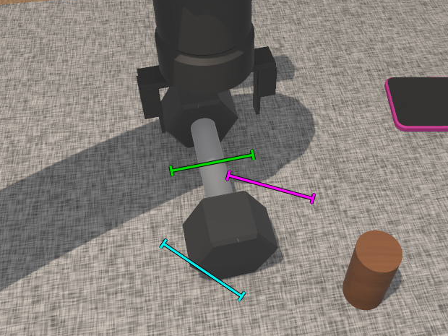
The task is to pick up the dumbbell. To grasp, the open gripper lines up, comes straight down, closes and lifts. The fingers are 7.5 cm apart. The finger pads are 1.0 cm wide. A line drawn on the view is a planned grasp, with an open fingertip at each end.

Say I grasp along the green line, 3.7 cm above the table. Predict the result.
It slips out of the fingers as they lift.
